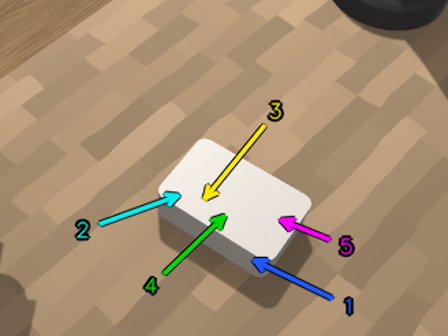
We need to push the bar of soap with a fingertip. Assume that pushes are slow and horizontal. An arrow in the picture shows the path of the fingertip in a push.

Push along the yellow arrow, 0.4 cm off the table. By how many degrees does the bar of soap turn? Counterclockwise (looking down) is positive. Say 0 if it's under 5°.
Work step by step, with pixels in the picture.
The push goes from (263, 126) to (205, 197).
In the picture, it goes mostly down.
The center of mass is at (232, 206). Projected to the push's height, it's at (230, 212).
The push's line passes left of the center of mass.
Pushing down, left of the center of mass, turns it counterclockwise.
Answer: 31
